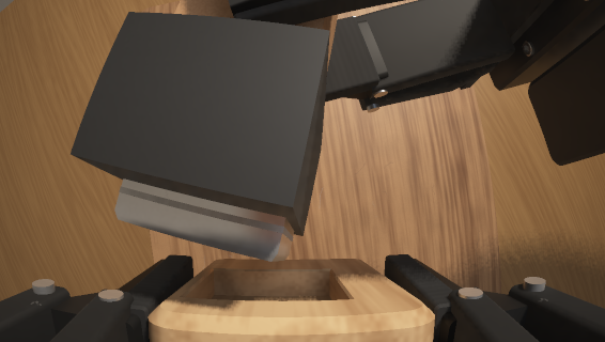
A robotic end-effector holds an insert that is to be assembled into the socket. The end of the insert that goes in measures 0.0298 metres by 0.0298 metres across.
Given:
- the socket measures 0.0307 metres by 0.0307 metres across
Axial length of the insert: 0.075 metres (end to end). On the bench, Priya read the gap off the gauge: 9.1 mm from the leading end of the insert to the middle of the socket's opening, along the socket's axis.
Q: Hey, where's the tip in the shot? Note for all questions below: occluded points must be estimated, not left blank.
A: (211, 244)
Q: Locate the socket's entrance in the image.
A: (269, 282)
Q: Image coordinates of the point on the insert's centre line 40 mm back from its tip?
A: (257, 69)
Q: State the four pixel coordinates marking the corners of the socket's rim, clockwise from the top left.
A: (182, 296), (213, 268), (329, 269), (351, 298)
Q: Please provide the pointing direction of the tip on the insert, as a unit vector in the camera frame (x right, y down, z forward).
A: [-0.22, 0.94, -0.26]
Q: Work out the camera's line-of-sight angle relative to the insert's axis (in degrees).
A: 88 degrees
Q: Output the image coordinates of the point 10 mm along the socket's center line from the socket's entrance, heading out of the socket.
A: (269, 237)
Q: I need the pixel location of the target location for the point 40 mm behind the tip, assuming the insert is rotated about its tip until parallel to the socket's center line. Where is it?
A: (216, 56)
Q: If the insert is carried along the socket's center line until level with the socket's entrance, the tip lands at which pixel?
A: (211, 287)
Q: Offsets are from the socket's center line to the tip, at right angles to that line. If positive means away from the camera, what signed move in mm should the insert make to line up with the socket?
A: +5.5 mm
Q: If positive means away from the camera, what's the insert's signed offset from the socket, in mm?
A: -5.5 mm
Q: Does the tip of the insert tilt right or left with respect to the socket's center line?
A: Left
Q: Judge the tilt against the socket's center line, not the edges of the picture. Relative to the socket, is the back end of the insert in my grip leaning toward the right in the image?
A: Yes
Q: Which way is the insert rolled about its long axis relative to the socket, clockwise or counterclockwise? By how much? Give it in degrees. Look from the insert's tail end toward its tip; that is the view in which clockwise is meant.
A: Clockwise, 5 degrees
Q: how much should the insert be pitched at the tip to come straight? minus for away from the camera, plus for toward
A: -6°
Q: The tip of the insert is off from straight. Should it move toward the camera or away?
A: away
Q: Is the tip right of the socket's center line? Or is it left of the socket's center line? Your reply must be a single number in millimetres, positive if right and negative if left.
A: -12.2
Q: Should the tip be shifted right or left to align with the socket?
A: Right
